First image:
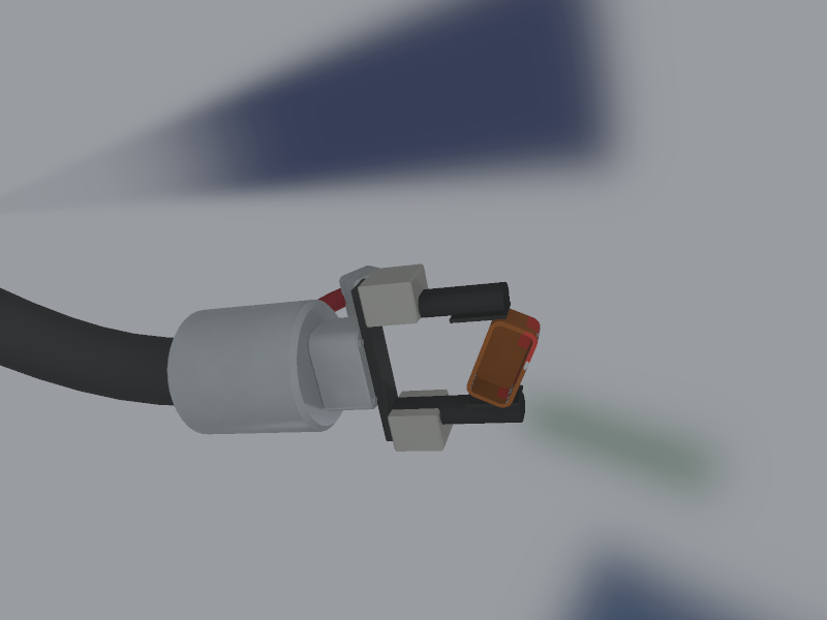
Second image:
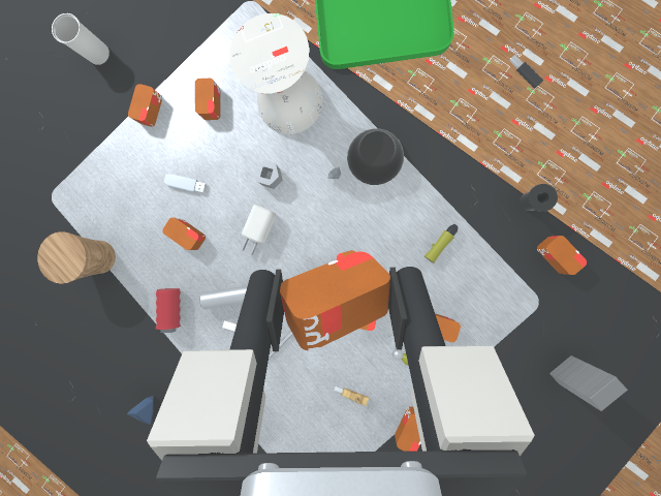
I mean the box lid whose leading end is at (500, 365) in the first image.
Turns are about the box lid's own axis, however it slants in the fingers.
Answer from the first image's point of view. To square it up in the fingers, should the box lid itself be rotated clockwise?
No

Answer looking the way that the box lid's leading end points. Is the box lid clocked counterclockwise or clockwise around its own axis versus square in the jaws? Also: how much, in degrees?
Counterclockwise, 28 deg

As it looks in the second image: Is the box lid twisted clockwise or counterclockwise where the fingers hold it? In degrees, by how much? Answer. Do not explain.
Counterclockwise, 28 deg

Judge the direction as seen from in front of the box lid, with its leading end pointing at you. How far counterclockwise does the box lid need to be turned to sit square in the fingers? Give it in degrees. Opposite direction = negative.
28
